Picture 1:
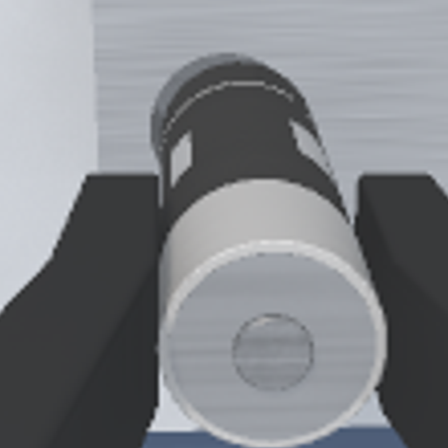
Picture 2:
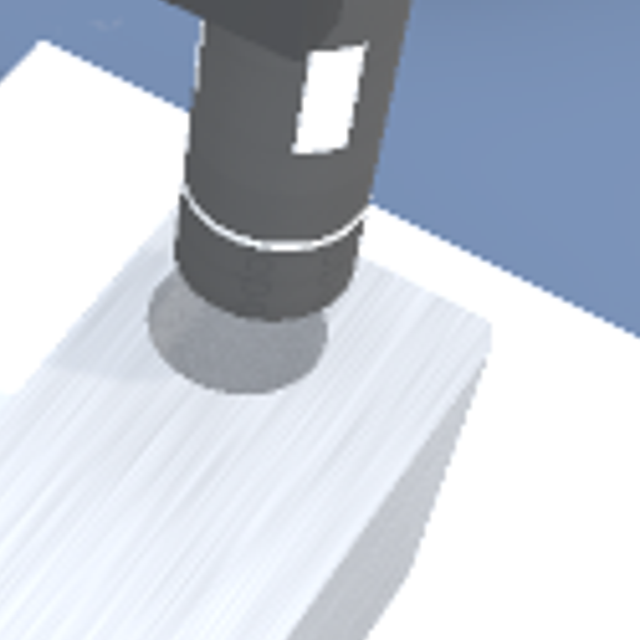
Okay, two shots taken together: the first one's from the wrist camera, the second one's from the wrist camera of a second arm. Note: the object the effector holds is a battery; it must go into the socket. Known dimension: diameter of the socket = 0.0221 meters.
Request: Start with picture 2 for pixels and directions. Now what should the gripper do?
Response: Tilt the battery's rear end 2 degrees right and 2 degrees closer to the camera, pivoting on its tip. Move the battery 1.5 mm left and 1.5 mm farther from the camera. Then guide it straight in.
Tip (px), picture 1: (237, 136)
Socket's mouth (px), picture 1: (224, 128)
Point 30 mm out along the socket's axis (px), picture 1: (238, 181)
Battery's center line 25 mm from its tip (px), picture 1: (246, 193)
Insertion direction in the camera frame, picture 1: [0.01, -0.33, 0.94]
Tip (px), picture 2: (264, 257)
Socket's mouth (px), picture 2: (237, 323)
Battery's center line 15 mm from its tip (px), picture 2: (280, 157)
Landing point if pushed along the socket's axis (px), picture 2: (247, 335)
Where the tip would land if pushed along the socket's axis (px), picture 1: (231, 114)

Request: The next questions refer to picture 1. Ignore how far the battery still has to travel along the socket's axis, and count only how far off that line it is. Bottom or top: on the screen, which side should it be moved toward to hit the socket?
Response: bottom

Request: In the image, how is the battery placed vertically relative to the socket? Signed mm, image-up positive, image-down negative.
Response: +2.0 mm
